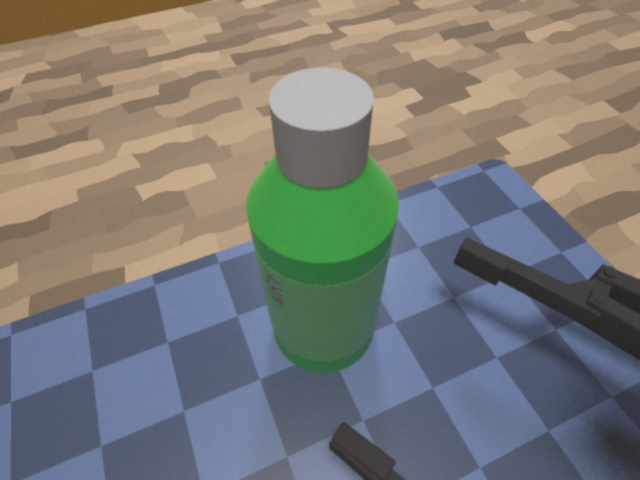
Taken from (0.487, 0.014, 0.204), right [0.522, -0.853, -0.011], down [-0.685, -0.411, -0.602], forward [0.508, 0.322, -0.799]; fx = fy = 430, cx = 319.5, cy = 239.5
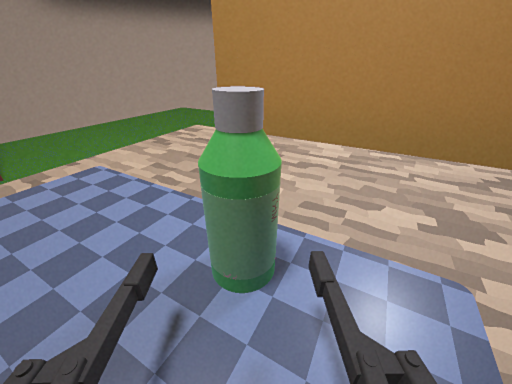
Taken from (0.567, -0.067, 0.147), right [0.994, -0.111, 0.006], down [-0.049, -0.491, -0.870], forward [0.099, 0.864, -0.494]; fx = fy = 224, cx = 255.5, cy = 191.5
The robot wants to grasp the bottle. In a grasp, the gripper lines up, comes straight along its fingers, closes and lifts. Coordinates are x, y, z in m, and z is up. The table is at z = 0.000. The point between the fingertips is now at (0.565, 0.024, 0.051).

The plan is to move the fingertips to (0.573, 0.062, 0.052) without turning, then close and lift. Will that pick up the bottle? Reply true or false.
true

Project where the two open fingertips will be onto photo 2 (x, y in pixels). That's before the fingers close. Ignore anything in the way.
(182, 218) and (303, 217)

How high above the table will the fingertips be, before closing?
0.052 m
